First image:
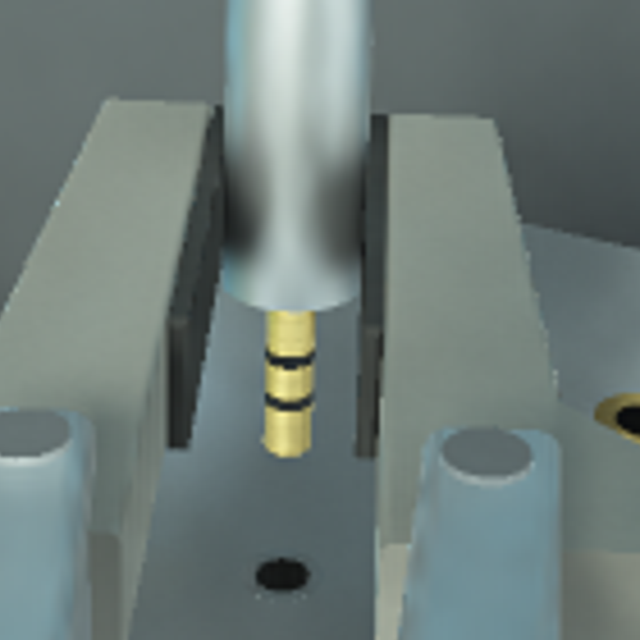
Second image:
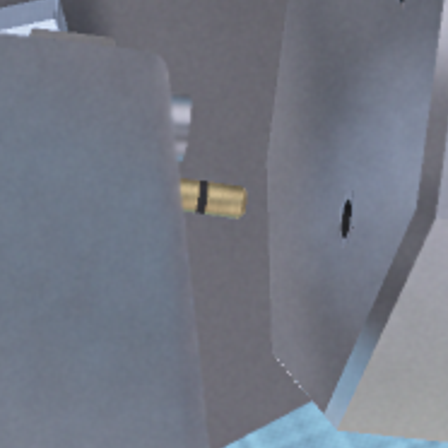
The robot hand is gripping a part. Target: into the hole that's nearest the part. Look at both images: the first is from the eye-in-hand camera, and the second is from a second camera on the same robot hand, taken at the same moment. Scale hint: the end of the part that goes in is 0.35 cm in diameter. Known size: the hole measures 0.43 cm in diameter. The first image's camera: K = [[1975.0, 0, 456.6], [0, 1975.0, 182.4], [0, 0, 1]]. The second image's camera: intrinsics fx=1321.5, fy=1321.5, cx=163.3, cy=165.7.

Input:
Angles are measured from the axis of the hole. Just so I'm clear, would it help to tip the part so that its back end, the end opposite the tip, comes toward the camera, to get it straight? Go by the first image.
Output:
Yes
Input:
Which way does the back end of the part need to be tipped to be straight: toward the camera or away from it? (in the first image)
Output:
The back end needs to be tipped toward the camera.
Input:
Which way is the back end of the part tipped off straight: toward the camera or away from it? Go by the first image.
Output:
The back end is tipped away from the camera.
